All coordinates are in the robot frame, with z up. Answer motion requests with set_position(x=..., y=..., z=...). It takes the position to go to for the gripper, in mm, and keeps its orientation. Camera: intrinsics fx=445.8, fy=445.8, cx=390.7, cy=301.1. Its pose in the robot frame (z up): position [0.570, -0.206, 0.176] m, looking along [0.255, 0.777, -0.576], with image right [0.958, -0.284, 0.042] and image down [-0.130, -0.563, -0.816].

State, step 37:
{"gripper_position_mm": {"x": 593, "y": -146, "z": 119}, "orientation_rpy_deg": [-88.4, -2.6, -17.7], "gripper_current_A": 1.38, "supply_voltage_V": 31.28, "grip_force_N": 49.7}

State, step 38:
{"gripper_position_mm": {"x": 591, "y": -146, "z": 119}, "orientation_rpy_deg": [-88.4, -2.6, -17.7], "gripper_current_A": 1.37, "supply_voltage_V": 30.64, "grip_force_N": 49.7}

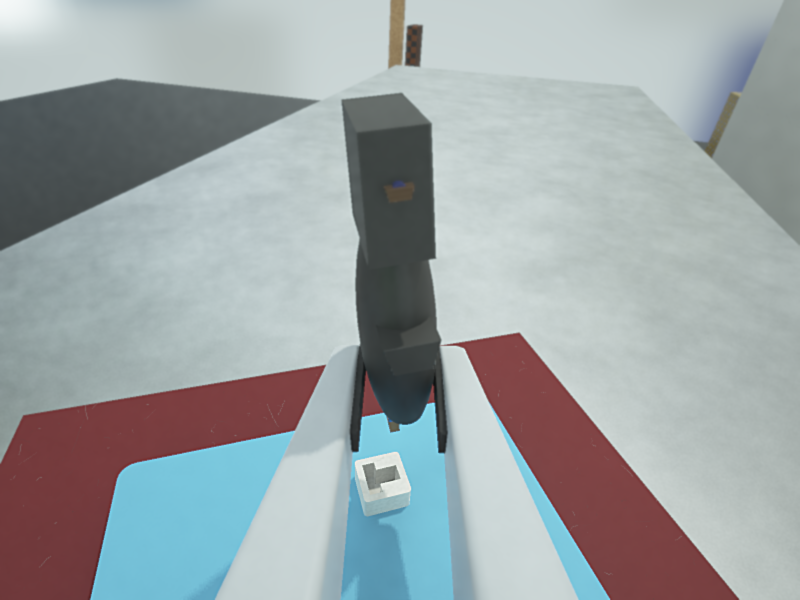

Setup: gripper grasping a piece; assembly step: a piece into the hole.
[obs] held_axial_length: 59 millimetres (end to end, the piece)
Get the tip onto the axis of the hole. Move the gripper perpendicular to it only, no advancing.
set_position(x=587, y=-146, z=119)
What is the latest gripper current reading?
1.37 A
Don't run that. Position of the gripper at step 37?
{"x": 593, "y": -146, "z": 119}
